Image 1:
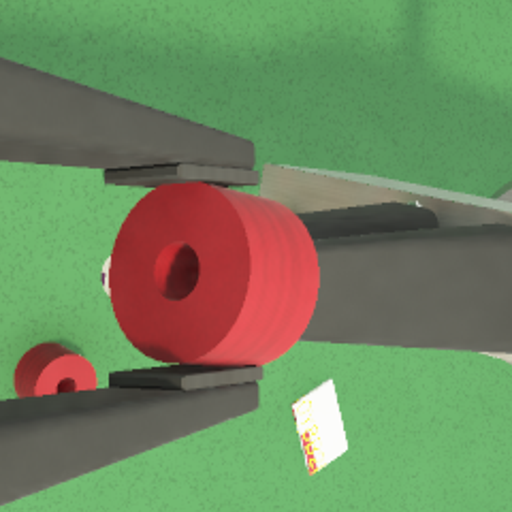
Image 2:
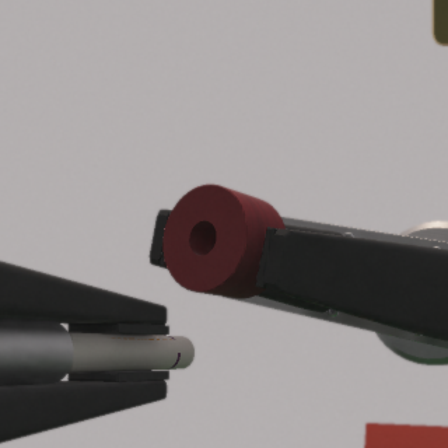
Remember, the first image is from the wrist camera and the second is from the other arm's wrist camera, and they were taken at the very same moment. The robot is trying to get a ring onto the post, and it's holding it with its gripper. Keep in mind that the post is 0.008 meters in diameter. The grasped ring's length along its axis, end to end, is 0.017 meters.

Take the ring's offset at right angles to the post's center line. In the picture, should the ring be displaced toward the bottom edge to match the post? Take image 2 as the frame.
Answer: Yes
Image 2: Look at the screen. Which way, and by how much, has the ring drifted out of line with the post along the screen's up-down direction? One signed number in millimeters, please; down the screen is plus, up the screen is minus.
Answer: -27.9 mm
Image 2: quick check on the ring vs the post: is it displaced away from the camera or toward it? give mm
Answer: toward the camera, 1.6 mm
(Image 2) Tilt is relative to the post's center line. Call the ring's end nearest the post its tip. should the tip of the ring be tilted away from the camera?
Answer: no
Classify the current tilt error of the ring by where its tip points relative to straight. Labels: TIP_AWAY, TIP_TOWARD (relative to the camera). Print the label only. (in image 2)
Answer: TIP_AWAY
